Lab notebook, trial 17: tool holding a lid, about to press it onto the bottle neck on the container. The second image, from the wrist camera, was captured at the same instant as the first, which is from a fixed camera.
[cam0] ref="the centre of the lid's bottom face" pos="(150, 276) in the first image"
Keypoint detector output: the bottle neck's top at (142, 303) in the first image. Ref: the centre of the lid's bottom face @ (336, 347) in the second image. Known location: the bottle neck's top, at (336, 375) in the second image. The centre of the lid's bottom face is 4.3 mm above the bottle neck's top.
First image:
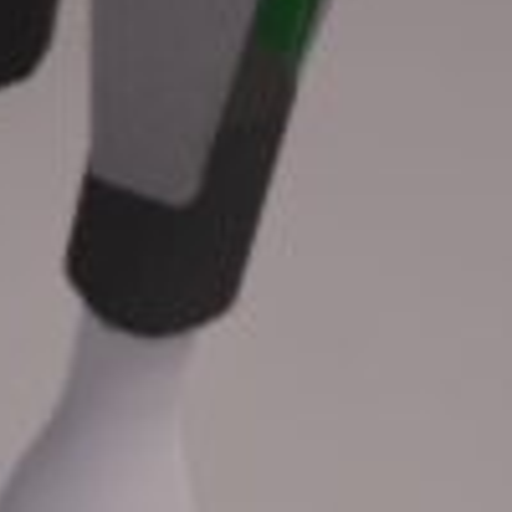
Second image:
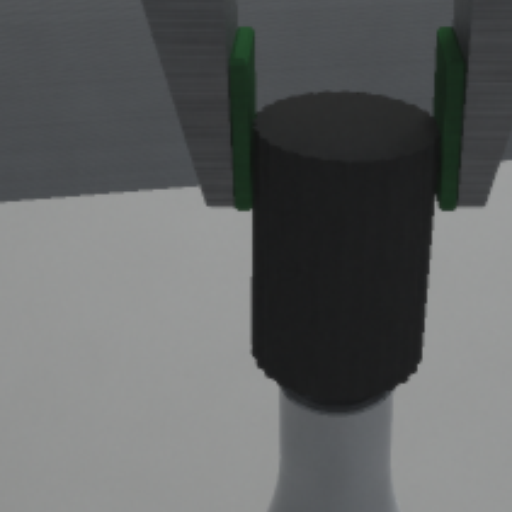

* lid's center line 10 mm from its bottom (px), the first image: (167, 212)
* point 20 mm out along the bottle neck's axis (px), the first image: (172, 171)
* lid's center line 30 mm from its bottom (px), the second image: (346, 129)
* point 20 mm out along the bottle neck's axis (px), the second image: (338, 241)
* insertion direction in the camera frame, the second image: [-0.01, 0.91, 0.41]
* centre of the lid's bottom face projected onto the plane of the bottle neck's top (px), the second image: (336, 374)
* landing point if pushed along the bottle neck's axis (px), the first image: (144, 303)

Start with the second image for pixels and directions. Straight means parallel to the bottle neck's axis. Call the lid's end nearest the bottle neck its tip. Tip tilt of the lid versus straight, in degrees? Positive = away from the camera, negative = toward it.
-2.0°

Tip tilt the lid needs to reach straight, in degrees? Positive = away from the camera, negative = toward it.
+2.0°

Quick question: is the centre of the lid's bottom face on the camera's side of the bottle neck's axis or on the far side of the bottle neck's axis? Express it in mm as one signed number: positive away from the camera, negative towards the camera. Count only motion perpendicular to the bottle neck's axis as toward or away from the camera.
0

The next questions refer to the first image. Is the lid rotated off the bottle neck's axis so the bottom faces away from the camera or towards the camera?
away

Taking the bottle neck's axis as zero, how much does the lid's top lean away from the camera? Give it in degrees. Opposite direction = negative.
-2.1
